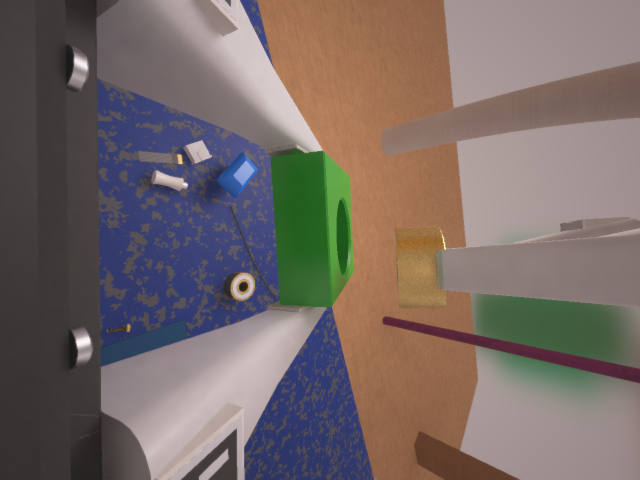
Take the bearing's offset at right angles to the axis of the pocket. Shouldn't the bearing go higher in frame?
Yes
